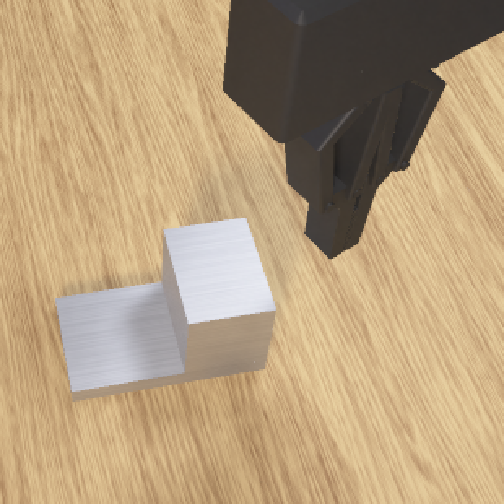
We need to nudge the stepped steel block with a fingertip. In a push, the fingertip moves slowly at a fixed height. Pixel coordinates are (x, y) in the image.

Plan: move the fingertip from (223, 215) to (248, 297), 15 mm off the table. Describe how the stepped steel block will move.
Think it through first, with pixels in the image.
In the image, it goes mostly down.
The center of mass is at (195, 308). Projected to the push's height, it's at (195, 317).
The push's line passes right of the center of mass.
Pushing down, right of the center of mass, turns it clockwise.
Answer: It slides, and turns clockwise by about 30° (seen from above).
